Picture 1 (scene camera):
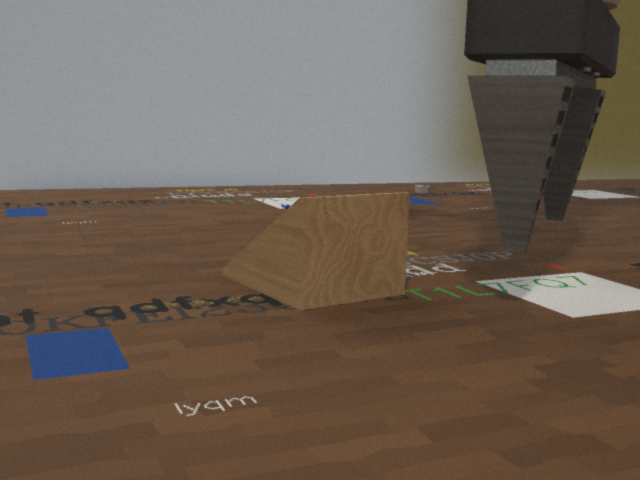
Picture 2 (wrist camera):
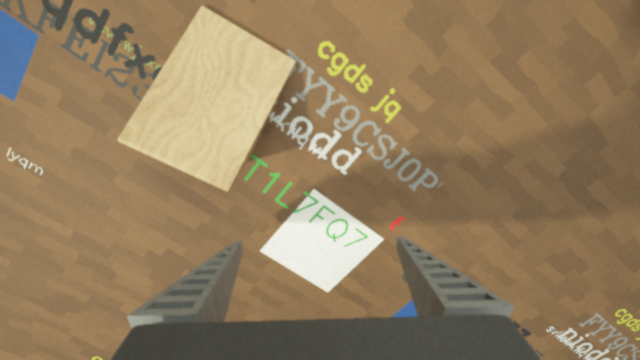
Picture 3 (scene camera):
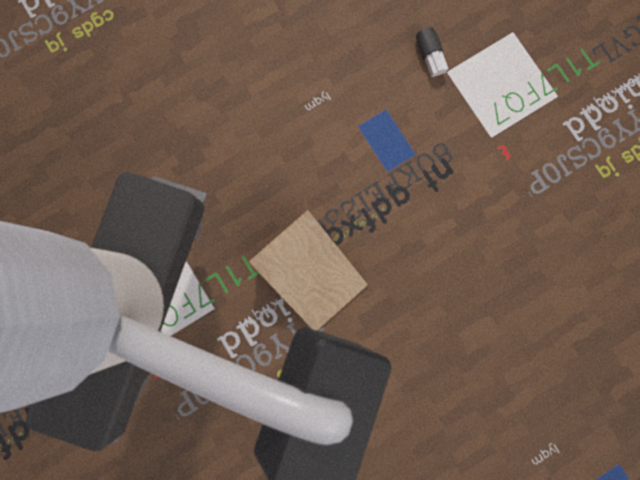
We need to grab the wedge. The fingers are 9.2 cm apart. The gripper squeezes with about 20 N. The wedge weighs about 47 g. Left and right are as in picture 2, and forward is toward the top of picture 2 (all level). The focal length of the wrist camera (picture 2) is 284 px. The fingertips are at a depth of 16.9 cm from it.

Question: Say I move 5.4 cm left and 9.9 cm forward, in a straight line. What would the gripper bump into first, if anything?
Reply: The wedge

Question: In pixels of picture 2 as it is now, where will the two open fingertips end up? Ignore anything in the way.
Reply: (98, 66) and (301, 61)

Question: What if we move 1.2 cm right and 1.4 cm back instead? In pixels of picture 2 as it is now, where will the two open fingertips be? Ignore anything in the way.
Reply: (264, 264) and (413, 261)
